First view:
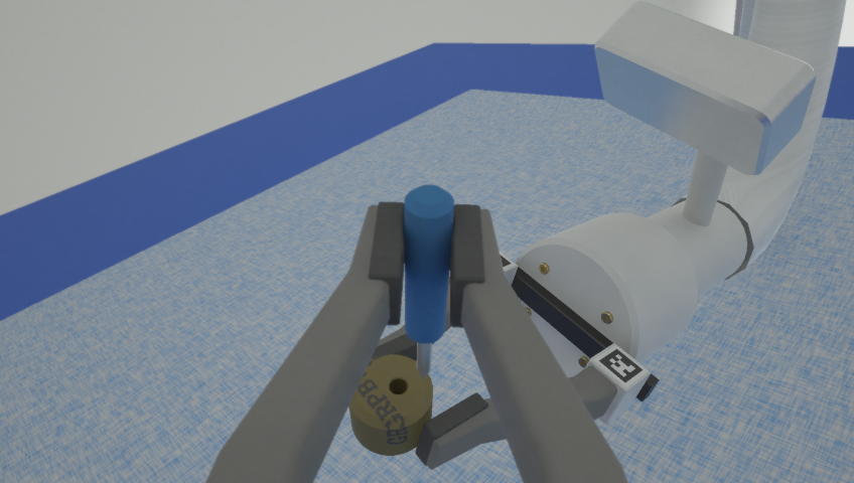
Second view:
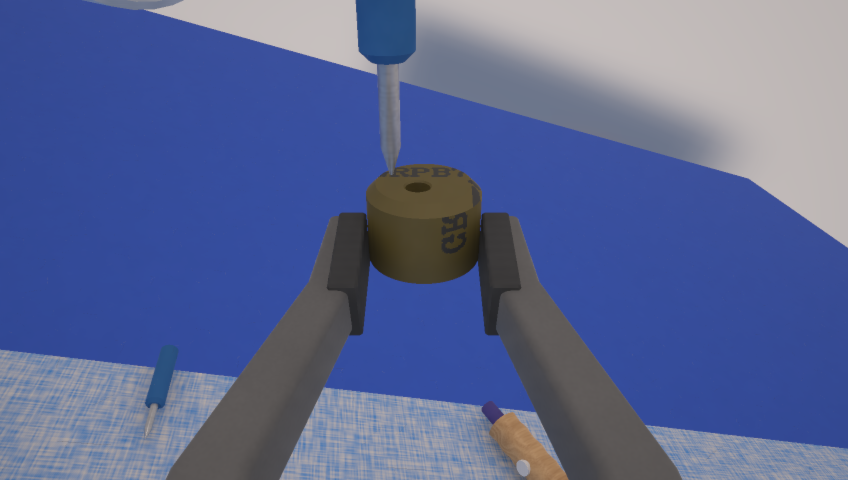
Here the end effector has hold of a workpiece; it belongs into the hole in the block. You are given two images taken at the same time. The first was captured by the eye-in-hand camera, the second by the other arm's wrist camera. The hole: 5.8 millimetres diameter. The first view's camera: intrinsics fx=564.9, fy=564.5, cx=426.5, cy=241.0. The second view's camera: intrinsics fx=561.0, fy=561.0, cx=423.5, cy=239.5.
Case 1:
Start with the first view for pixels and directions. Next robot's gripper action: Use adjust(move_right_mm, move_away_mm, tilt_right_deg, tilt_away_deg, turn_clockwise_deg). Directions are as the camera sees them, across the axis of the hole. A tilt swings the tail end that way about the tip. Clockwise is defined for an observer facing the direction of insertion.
adjust(-7.8, 1.0, 0, 0, 0)
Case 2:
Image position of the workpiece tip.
(423, 379)
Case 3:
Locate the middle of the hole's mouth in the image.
(398, 385)
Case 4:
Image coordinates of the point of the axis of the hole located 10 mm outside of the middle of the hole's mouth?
(397, 367)
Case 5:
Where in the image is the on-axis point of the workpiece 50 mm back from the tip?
(427, 267)
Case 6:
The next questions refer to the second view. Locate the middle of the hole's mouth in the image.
(417, 186)
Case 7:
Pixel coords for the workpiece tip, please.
(391, 174)
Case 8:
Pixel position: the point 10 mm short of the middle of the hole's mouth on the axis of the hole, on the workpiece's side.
(417, 144)
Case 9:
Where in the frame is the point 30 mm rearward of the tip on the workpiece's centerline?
(386, 27)
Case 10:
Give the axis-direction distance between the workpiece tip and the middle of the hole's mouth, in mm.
5 mm
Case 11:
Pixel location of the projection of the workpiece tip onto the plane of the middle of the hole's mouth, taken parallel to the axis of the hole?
(392, 196)
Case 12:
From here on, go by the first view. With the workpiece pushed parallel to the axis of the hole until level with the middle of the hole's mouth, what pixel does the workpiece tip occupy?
(423, 388)
